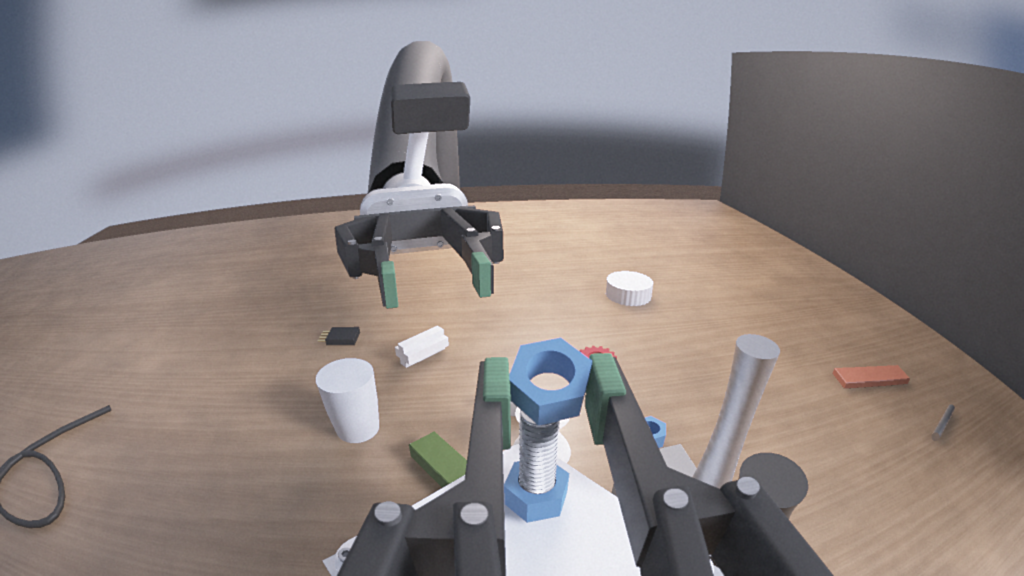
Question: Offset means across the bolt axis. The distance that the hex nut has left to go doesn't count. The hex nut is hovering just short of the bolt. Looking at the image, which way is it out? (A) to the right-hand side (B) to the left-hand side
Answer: A
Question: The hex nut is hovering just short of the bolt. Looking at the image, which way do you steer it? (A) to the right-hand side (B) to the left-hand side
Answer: B
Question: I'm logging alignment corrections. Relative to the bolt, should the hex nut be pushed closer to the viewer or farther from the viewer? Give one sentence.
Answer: It should be pushed farther from the viewer.
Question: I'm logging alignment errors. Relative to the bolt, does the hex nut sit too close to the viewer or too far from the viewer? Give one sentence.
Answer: It sits too close to the viewer.
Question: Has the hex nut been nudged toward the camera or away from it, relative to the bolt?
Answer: Toward it
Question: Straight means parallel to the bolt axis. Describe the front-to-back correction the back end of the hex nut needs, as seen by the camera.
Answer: Leaning away from the camera
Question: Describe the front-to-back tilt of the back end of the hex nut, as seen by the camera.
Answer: Leaning toward the camera
